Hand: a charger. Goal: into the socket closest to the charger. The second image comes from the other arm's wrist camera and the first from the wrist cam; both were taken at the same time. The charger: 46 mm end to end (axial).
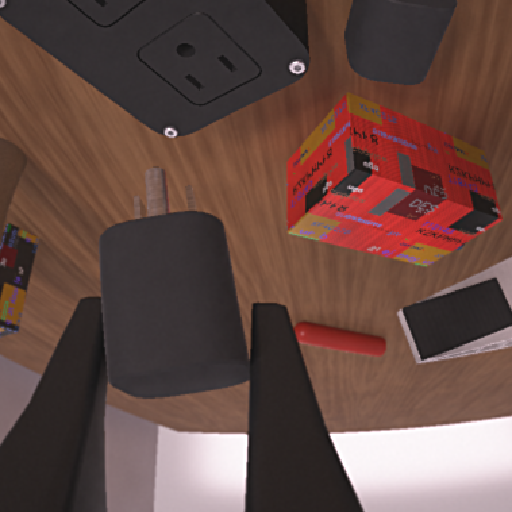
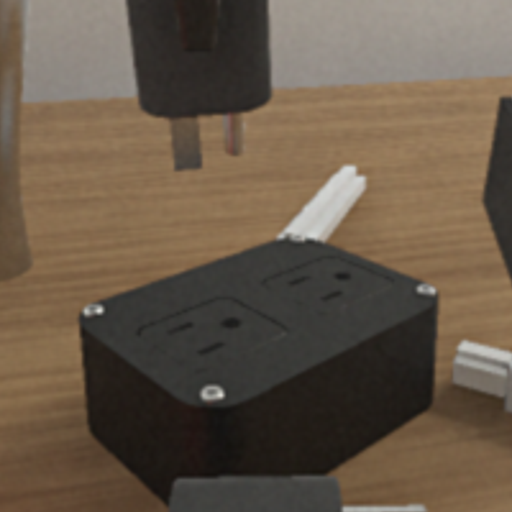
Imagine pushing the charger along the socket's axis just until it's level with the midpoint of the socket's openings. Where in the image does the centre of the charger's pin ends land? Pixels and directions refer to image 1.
(183, 60)
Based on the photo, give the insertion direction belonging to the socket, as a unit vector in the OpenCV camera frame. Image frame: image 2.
[0.01, 0.96, 0.28]
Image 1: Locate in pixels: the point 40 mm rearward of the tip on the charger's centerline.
(180, 354)
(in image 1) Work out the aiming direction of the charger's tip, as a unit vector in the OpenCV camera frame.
[-0.20, -0.85, 0.50]
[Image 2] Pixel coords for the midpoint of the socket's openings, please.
(212, 331)
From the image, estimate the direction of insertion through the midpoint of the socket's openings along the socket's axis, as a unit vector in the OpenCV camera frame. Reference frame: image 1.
[0.01, -0.84, 0.54]
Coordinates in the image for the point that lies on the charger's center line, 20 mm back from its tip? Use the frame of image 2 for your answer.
(203, 75)
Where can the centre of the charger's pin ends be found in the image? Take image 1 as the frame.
(160, 185)
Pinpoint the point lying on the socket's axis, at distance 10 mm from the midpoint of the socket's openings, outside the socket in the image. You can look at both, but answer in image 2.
(211, 293)
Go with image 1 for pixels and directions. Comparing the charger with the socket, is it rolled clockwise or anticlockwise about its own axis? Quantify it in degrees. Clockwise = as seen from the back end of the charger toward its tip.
Clockwise, 35°
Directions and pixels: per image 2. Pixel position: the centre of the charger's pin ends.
(210, 154)
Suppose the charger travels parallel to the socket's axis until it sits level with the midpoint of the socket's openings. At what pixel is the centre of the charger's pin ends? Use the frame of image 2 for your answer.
(215, 321)
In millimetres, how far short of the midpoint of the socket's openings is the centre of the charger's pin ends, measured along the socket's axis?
43.4 mm
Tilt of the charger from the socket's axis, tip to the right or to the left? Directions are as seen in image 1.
Left
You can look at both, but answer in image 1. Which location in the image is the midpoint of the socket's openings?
(199, 62)
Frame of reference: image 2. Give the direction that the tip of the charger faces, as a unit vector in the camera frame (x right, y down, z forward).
[0.03, 0.88, 0.48]
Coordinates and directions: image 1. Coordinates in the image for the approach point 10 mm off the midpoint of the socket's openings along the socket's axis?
(195, 86)
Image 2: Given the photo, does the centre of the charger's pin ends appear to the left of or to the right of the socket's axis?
Right
